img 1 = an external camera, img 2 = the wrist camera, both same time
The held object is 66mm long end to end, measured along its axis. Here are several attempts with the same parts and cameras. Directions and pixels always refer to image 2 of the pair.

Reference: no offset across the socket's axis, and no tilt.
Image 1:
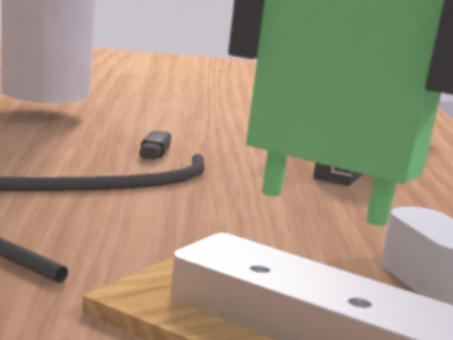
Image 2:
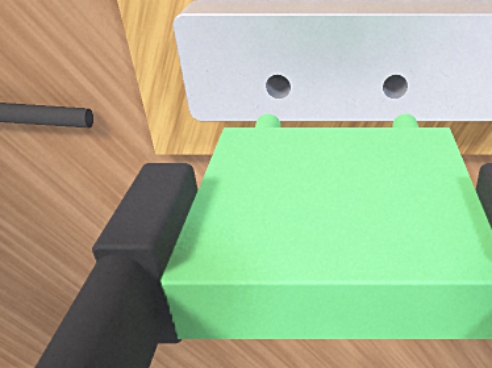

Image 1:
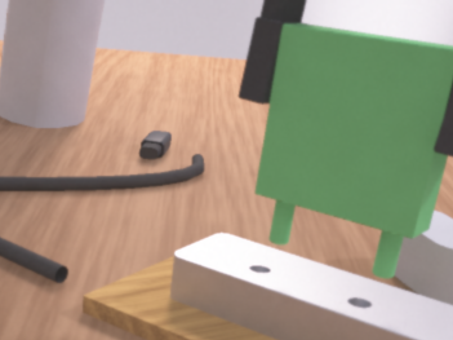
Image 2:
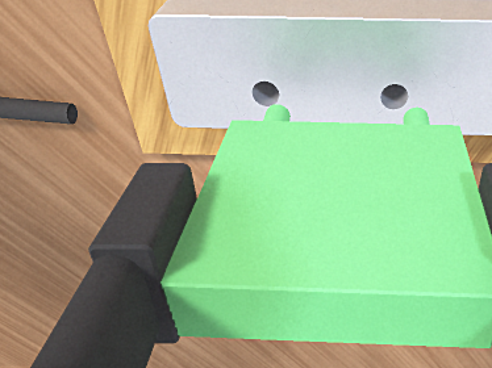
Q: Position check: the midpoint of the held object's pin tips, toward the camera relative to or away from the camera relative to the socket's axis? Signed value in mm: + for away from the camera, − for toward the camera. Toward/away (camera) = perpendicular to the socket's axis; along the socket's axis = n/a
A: -0.5

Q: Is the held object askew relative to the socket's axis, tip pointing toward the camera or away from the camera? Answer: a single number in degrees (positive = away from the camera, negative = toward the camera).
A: 2.3

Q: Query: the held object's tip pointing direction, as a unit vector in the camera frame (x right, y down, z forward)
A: [0.05, -0.65, 0.76]

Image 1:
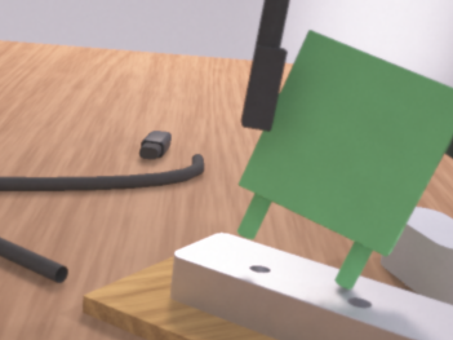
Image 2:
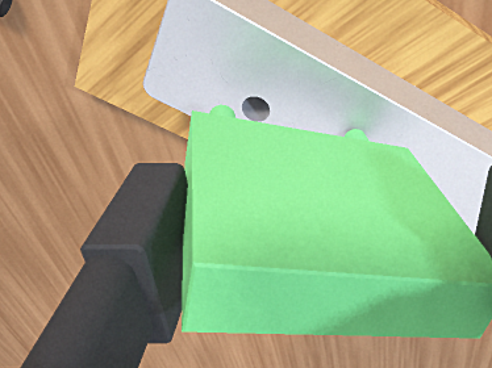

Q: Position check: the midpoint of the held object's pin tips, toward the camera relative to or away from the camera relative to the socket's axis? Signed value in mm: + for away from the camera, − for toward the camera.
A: -5.3

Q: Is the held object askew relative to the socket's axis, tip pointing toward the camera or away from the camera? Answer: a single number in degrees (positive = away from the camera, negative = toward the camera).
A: 10.8

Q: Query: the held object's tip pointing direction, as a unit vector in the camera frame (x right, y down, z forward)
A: [-0.23, -0.58, 0.78]

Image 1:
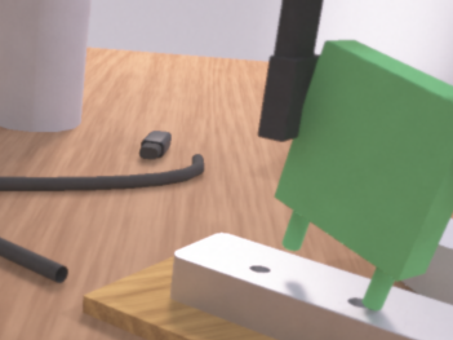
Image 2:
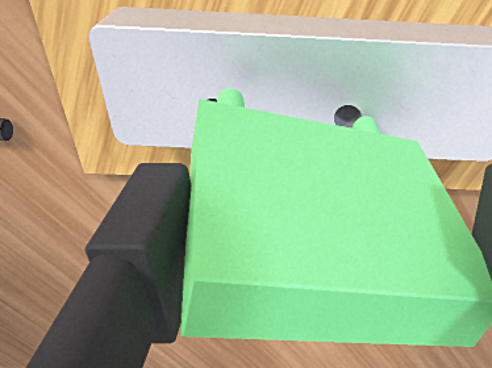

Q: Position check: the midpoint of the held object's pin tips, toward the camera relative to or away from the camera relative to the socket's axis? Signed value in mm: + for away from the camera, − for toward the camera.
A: -3.6

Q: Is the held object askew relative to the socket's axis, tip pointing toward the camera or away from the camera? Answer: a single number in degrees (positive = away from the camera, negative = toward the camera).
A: -0.8

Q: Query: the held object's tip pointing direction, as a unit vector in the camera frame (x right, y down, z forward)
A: [-0.18, -0.66, 0.73]
